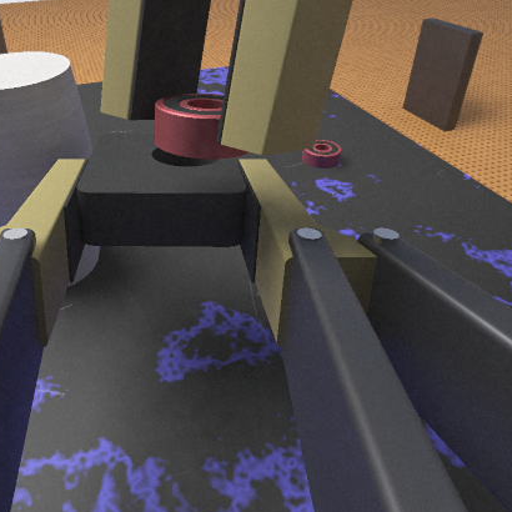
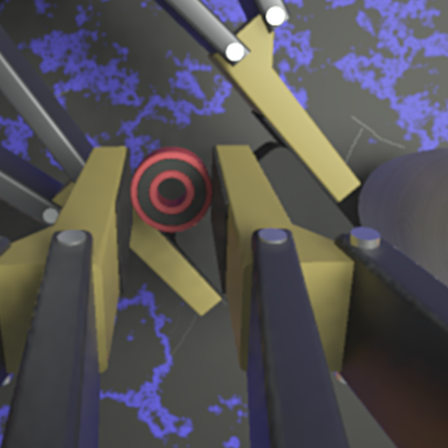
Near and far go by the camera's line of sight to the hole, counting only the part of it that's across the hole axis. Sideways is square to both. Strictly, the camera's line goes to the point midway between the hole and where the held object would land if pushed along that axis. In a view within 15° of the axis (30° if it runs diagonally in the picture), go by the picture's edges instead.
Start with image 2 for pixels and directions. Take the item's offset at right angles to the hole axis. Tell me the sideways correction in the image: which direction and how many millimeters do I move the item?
Right, 17.0 mm
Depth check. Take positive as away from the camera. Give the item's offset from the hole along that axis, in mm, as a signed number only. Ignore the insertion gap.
-40.1
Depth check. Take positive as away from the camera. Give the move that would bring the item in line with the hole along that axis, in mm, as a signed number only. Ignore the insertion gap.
+40.1
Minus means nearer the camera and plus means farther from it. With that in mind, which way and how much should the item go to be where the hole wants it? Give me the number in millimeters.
+40.1 mm
